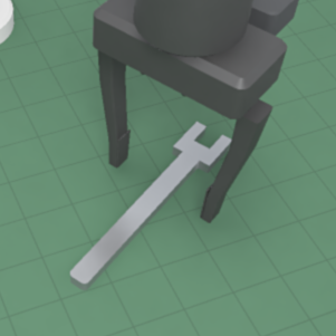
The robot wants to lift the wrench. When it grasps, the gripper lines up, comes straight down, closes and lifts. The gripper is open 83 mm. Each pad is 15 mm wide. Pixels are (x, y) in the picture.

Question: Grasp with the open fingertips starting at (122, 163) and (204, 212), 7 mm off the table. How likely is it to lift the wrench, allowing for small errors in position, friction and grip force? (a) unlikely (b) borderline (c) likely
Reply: b
